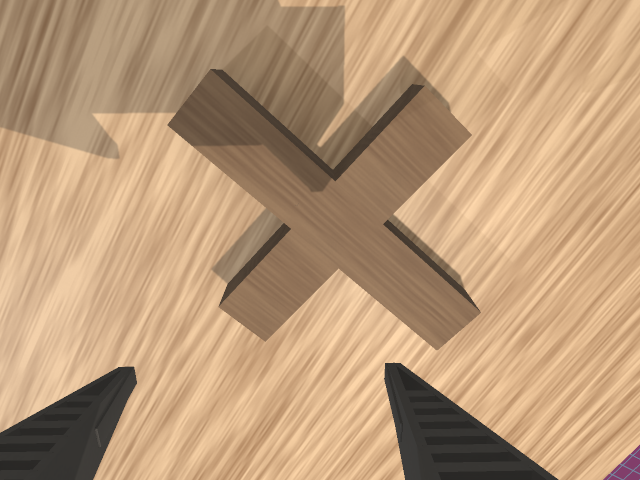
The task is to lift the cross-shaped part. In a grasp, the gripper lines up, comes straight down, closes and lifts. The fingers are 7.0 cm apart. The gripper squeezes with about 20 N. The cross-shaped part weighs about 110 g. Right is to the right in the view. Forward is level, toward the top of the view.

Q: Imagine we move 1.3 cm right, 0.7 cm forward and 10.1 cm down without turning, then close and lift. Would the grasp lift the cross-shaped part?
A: No.

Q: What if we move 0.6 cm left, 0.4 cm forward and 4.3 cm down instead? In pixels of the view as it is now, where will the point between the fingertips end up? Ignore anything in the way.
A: [255, 290]

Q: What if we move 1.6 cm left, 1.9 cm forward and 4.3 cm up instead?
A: [141, 434]

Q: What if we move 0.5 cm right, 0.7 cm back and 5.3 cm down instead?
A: [288, 303]

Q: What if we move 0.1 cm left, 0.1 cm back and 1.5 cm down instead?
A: [262, 346]
